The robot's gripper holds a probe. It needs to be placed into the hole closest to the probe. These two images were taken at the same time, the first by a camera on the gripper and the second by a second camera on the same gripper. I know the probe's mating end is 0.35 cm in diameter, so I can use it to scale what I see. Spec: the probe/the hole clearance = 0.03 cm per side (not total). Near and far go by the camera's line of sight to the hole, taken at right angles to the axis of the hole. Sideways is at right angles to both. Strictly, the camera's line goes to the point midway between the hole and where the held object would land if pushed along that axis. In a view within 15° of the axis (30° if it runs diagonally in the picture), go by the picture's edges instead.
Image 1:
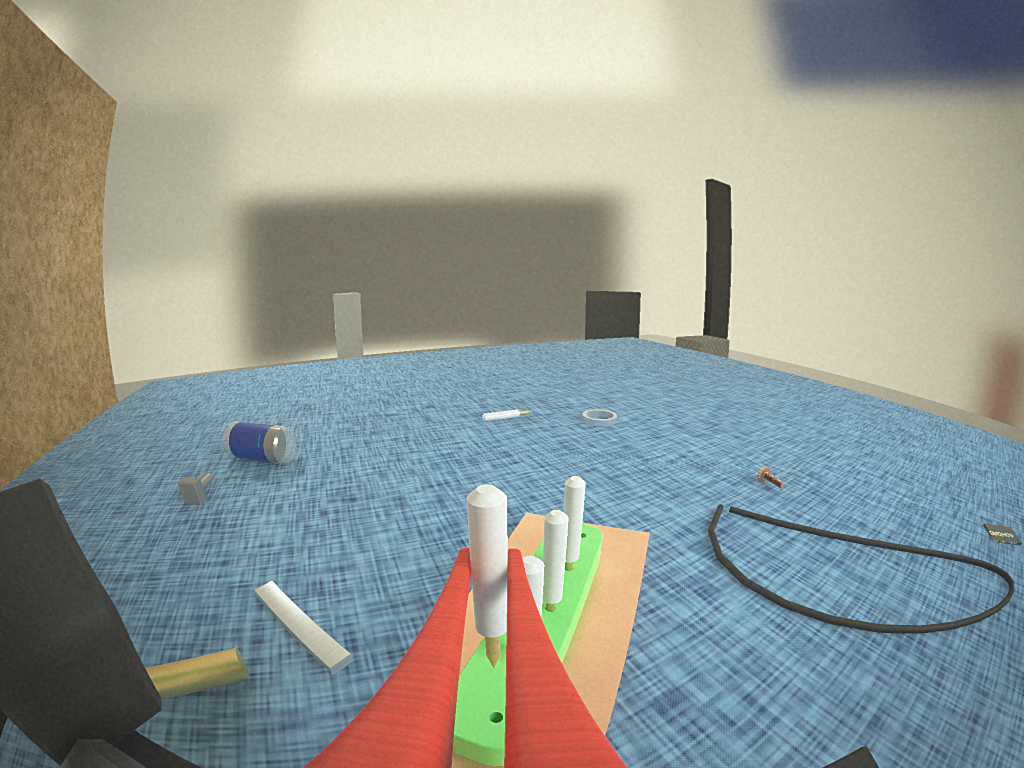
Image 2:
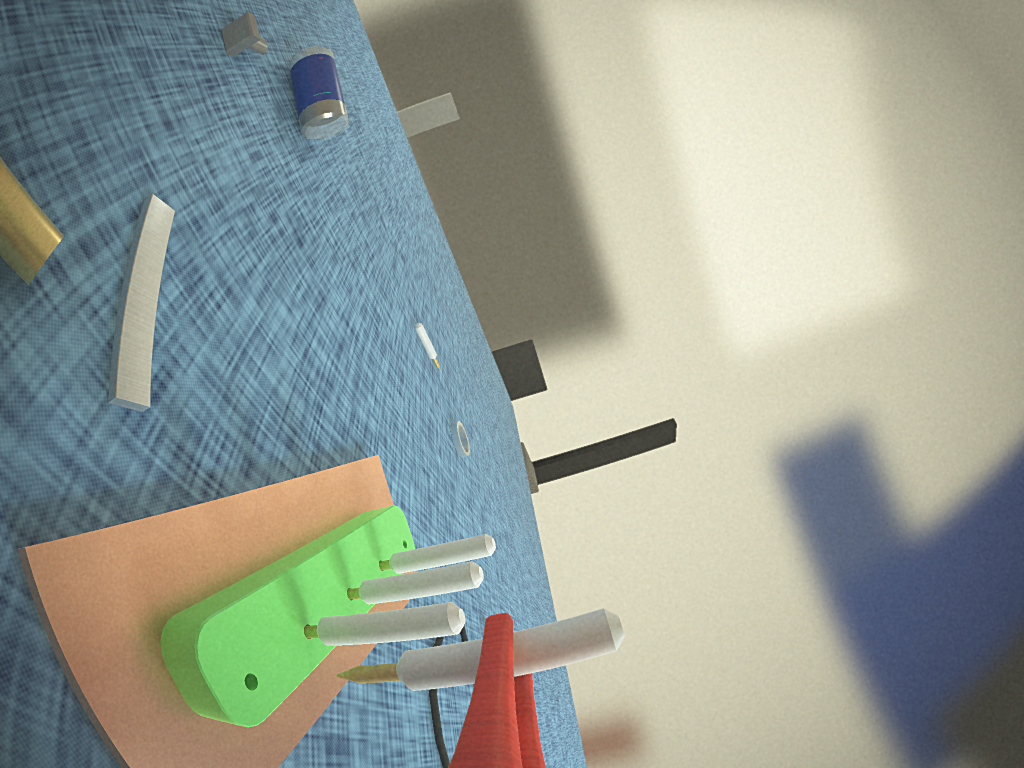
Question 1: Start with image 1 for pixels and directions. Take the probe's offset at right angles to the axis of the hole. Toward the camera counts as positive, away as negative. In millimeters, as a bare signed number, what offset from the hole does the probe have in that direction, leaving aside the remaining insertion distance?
-3.0
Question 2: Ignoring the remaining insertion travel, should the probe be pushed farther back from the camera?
No.
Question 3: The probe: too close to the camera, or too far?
Too far
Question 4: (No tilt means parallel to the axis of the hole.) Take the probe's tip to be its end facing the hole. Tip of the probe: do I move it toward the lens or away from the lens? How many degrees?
Away from the lens, 2°
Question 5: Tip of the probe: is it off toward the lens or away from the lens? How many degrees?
Toward the lens, 2°
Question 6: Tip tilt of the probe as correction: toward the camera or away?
As correction, the tip should be tilted 2° away from the camera.
